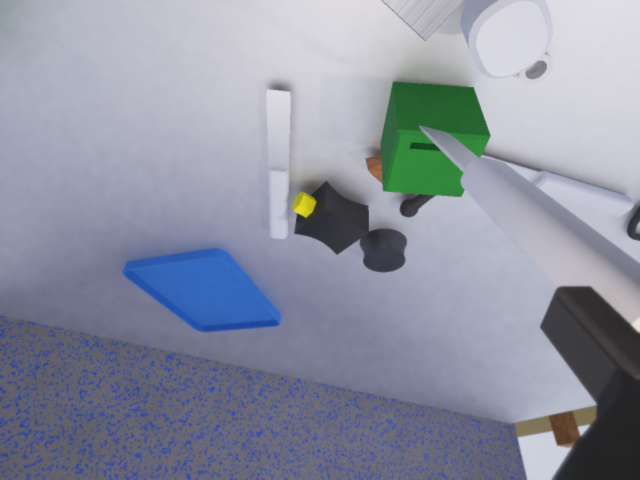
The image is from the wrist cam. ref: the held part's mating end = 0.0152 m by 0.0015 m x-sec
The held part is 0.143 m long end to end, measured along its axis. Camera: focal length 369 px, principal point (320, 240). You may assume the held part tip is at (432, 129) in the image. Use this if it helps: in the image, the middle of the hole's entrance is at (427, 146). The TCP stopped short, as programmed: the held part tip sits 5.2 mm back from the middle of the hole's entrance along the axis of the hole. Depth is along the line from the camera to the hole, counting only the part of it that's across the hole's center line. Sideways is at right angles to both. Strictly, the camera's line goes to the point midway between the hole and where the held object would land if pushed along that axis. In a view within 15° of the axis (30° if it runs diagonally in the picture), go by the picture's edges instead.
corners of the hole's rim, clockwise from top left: (411, 142), (444, 144), (442, 151), (409, 148)
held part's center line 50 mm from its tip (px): (469, 162)
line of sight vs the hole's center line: 39 deg
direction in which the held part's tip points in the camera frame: [-0.02, -0.51, 0.86]
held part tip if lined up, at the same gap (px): (428, 152)
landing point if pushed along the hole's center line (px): (431, 123)
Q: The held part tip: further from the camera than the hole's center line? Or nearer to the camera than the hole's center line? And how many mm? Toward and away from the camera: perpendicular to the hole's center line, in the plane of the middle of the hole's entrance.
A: nearer, 14.1 mm
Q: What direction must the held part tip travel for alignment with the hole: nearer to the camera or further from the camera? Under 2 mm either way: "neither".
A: further
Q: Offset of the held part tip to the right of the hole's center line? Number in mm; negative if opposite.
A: 4.3
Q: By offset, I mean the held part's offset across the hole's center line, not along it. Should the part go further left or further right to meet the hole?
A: left
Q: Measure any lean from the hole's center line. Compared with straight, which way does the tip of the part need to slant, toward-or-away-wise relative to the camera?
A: Toward the camera
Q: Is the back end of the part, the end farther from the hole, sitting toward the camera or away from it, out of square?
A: Toward the camera
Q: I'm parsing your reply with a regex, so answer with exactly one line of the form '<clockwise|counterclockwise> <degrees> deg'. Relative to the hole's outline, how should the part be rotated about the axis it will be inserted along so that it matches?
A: counterclockwise 12 deg
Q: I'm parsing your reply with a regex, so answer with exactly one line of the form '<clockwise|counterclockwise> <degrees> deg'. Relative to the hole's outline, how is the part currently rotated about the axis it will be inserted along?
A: clockwise 12 deg
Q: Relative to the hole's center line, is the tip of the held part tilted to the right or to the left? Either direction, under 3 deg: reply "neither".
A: left
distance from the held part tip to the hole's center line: 14.7 mm
